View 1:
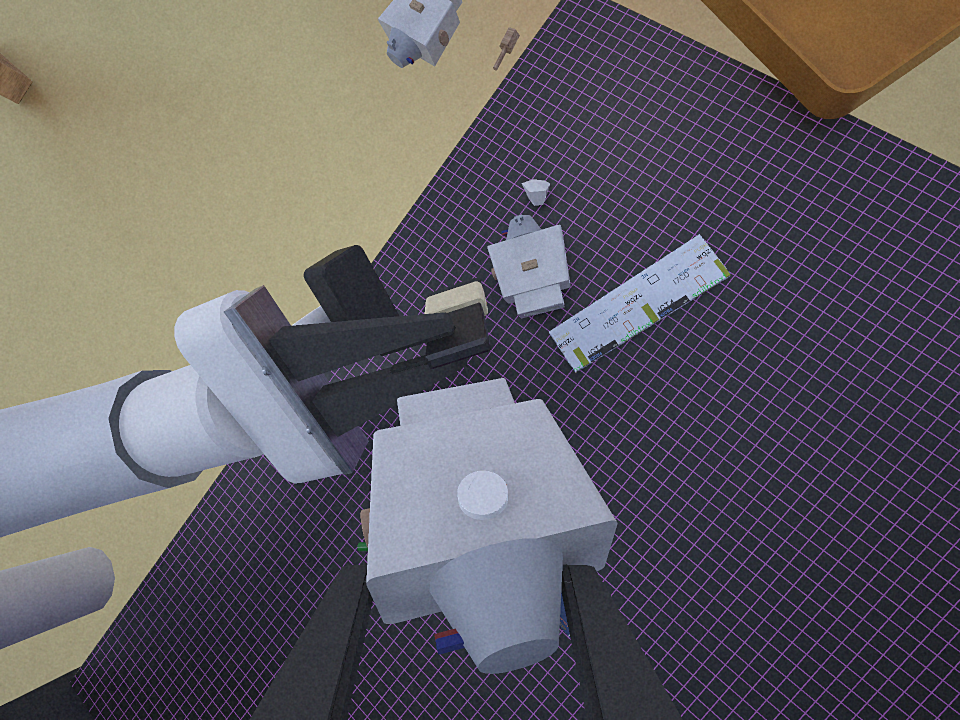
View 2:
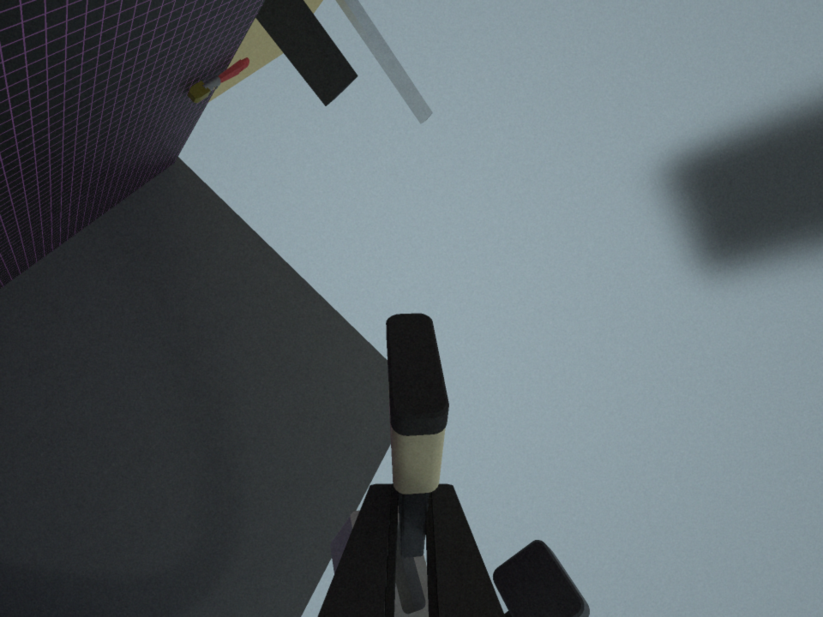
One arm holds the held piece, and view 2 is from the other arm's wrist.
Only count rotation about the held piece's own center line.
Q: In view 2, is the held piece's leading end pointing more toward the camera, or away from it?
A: toward
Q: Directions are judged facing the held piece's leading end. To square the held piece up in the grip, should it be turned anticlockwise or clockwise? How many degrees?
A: anticlockwise, 3°
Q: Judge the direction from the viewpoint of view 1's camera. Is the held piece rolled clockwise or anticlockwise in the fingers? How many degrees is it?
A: anticlockwise, 3°
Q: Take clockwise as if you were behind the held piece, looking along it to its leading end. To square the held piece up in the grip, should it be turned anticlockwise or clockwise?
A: clockwise
